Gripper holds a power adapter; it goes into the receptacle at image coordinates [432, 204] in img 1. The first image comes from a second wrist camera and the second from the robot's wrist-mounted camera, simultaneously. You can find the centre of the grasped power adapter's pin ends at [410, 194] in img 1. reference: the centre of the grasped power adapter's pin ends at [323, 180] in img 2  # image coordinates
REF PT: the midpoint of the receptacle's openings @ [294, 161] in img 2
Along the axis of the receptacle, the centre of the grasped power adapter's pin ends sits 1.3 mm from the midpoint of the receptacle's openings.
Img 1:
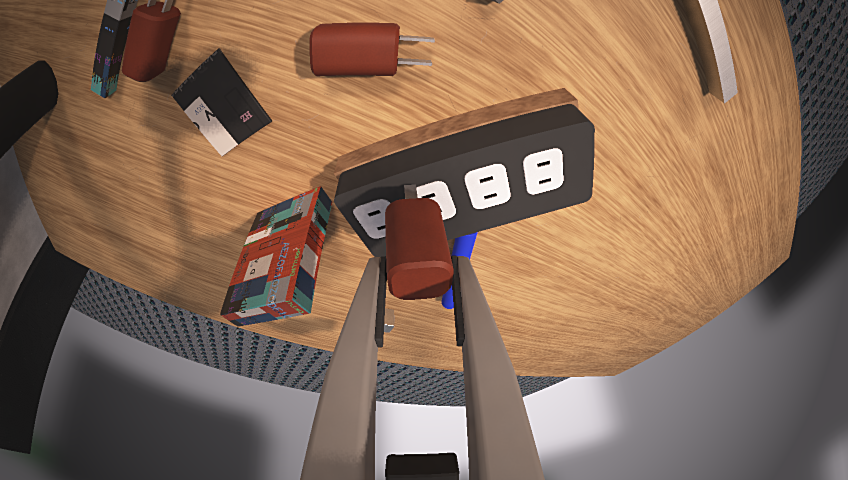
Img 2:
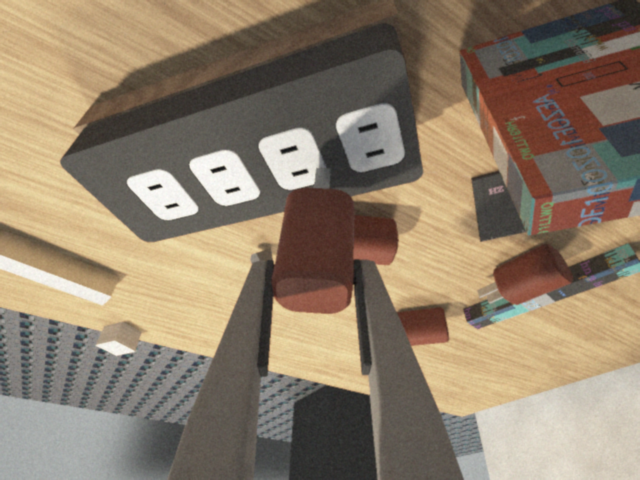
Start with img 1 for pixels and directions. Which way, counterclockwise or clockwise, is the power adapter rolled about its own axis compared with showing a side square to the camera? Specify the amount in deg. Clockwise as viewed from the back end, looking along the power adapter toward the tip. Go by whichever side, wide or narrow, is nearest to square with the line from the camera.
4 degrees clockwise

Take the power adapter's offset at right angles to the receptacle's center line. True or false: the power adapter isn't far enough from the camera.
True

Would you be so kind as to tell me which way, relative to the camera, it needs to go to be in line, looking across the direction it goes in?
Away from the camera

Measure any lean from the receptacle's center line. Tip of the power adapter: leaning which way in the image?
Left

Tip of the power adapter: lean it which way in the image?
Right

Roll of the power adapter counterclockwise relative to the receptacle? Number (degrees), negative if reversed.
-19

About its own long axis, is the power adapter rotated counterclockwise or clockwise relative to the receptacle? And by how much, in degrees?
19 degrees clockwise
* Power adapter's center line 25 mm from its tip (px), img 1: [413, 226]
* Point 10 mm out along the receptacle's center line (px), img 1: [433, 216]
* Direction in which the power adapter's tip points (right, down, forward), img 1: [-0.11, -0.73, 0.68]
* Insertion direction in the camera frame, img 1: [-0.06, -0.74, 0.67]
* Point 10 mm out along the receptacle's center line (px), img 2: [293, 177]
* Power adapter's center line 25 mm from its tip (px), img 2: [319, 222]
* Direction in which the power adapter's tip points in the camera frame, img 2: [0.07, -0.77, 0.63]
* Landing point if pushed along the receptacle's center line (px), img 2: [323, 178]
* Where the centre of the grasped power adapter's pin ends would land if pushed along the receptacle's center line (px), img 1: [410, 193]

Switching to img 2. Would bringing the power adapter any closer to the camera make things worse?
No

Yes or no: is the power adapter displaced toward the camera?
No

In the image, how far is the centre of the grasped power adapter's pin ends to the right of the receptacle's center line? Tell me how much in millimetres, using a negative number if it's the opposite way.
+13

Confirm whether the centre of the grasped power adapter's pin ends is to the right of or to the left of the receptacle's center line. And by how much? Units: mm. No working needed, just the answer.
13 mm right
